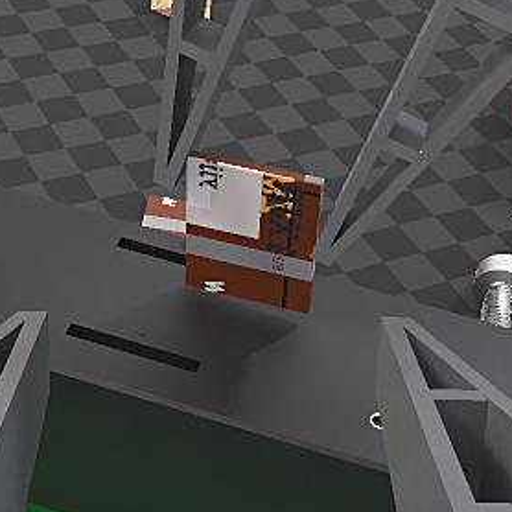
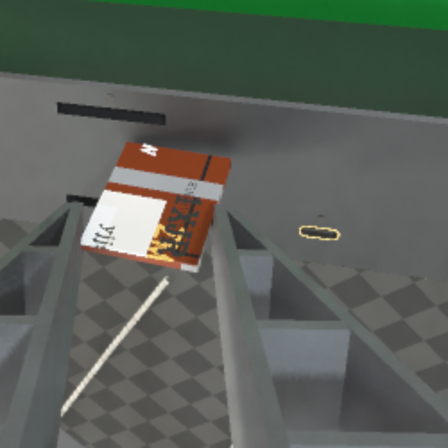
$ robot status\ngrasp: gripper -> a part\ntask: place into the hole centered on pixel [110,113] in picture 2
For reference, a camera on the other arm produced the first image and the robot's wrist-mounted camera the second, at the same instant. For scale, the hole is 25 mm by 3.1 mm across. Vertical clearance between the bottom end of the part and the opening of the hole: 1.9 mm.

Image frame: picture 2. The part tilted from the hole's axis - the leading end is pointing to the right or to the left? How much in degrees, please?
right, 2°

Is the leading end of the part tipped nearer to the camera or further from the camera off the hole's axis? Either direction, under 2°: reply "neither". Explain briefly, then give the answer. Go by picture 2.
If it were straight, the part would be seen about 38° from end-on
It's seen about 44° from end-on
Its back end leans 44 - 38 = 6° further from the camera, so its leading end points nearer to the camera
Answer: nearer

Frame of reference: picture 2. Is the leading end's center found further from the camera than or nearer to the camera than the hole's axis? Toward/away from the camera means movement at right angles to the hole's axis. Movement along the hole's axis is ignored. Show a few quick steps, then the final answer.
Picture 2: leading end at (178, 152), hole at (110, 113)
Picture 1: leading end at (247, 296), hole at (178, 258)
Let g be the gap along the axis, d the offset away from picture 2's camera, and s the offset to the right in picture 2
s ≈ 17.4 mm
In picture 2 it looks 1.4 mm out along the axis: 0.6 g + 0.79 d - 0.06 s = 1.4
In picture 1 it looks -5.6 mm out along the axis: 0.76 g - 0.55 d - 0.35 s = -5.6
Solving: g = 1.9 mm, d = 1.7 mm
Answer: further

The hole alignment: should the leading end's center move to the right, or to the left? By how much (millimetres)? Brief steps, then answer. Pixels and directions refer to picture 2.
Leading end at (178, 152), hole at (110, 113)
Gap along the axis ≈ 1.9 mm
Pushed straight in, it lands at (180, 148)
Its miss has a component of 77.4 px to the right
Scale that way ≈ 4.46 px/mm
Offset = 77.4 / 4.46 = 17.4 mm
Answer: left, 17.4 mm
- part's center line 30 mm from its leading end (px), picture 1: (254, 175)
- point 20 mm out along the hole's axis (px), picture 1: (188, 177)
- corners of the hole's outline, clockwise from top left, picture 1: (121, 236), (241, 270), (237, 280), (116, 246)
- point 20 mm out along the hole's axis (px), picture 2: (85, 167)
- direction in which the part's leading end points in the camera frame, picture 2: [0.29, -0.65, 0.71]
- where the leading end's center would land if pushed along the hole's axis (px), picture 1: (246, 303)

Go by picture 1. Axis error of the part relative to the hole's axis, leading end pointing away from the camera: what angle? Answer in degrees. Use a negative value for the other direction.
4
